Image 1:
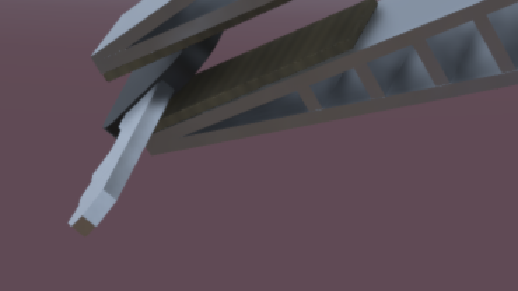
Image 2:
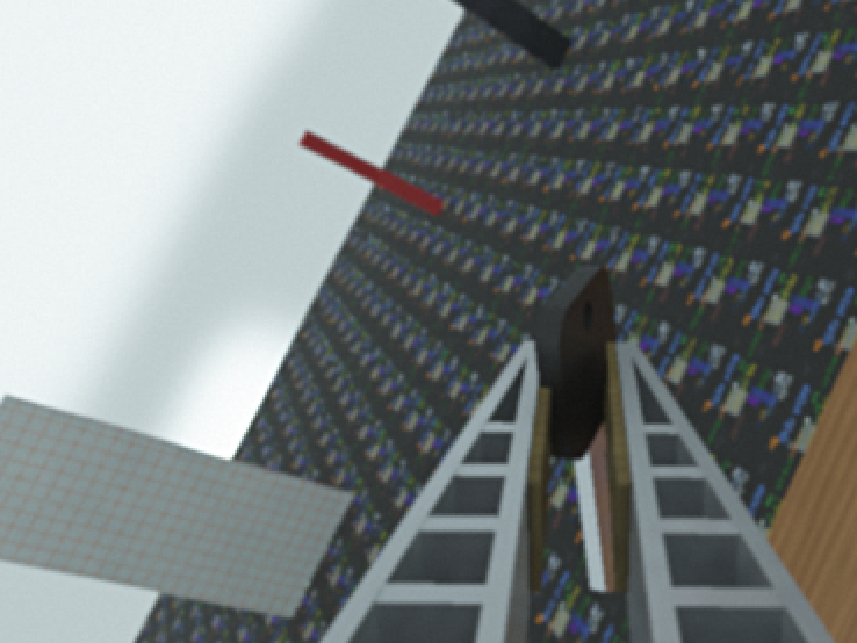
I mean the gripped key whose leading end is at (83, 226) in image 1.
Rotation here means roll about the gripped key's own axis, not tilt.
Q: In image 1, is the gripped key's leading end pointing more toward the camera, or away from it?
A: Toward

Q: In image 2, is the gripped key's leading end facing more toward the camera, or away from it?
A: Away

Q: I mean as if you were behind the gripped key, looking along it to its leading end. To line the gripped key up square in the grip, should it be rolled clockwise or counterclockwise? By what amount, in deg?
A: Counterclockwise, 19 degrees

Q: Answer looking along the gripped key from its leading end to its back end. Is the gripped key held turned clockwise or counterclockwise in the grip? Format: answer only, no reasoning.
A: Counterclockwise

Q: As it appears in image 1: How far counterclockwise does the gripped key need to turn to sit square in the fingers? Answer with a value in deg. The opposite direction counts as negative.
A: -19

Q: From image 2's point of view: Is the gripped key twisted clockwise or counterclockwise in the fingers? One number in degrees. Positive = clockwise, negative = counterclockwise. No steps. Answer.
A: +19
